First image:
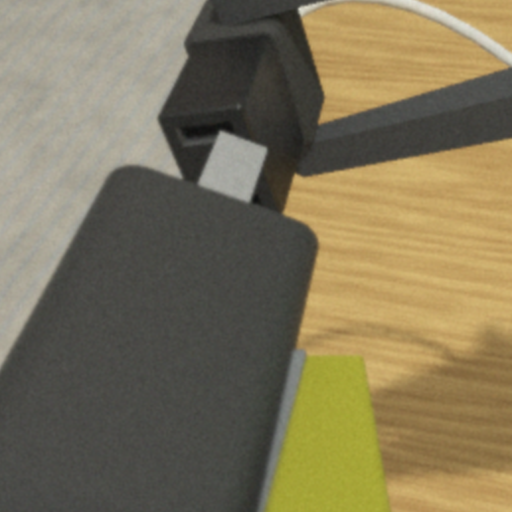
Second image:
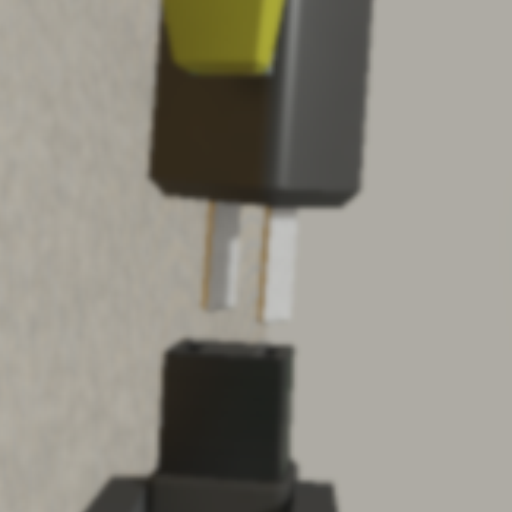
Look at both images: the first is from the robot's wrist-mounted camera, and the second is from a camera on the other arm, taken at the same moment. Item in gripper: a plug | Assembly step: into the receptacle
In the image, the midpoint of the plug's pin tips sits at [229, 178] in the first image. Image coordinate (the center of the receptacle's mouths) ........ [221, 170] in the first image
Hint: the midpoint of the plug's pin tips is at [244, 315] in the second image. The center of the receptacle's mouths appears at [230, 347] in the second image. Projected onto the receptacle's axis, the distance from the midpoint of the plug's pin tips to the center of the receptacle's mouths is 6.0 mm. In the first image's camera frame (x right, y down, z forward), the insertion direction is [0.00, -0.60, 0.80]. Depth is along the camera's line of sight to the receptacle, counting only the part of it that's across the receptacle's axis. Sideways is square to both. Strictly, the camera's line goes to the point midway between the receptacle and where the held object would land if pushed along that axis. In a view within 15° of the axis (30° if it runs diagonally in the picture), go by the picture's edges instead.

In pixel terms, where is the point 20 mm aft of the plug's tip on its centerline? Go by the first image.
[190, 279]
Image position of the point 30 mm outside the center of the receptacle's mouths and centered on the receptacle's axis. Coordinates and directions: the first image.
[162, 326]
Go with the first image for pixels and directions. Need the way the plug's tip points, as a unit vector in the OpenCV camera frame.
[0.00, -0.58, 0.81]
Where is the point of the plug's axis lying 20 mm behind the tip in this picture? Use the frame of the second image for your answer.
[253, 192]
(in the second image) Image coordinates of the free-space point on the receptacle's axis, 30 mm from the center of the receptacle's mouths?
[239, 167]
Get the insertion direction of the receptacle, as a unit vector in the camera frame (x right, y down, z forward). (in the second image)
[-0.04, 1.00, -0.04]
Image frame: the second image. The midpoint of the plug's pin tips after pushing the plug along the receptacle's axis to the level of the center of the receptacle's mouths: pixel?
[243, 352]
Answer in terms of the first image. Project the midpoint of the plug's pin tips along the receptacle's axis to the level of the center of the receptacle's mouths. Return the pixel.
[239, 152]
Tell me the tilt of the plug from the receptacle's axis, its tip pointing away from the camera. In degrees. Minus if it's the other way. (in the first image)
+1
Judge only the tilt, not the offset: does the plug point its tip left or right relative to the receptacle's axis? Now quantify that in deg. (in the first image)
0°
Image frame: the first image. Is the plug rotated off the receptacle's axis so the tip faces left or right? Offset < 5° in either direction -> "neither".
neither
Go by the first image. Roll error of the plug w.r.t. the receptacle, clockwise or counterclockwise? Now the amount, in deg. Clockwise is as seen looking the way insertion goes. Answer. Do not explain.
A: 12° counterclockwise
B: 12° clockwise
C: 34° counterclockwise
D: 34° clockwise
D
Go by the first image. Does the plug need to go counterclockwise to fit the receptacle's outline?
Yes
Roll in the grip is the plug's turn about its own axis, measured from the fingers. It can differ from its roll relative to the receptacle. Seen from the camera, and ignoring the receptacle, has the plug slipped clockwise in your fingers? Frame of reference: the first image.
Yes
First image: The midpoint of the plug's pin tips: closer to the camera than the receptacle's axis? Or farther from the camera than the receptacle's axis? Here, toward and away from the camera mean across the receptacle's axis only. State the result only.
Closer
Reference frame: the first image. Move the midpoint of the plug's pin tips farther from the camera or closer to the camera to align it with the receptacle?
Farther
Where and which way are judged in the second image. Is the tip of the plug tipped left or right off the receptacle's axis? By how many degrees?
1° left
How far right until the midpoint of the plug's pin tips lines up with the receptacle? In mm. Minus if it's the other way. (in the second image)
-2.0
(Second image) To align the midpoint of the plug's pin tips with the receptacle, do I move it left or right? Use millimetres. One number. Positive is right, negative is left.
-2.0
